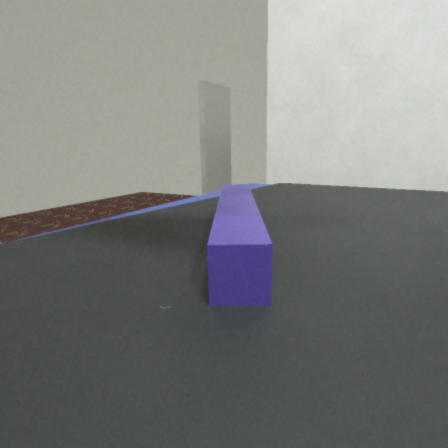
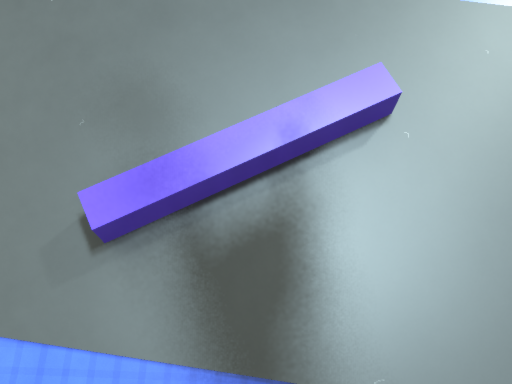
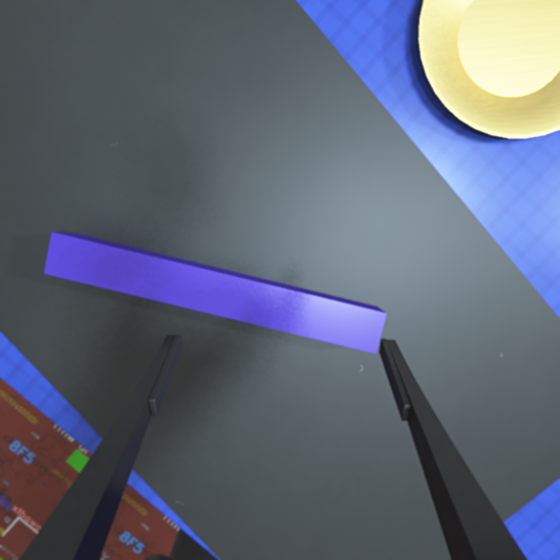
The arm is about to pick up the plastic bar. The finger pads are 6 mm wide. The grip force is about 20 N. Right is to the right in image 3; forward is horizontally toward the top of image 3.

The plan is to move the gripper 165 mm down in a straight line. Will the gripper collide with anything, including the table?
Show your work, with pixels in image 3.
Path of the gripper's tip: [280, 342] to [281, 286]
Height above the table: 188 mm to 23 mm
After 156 mm, a finger hits the plastic bar at [232, 290].
Answer: Yes.
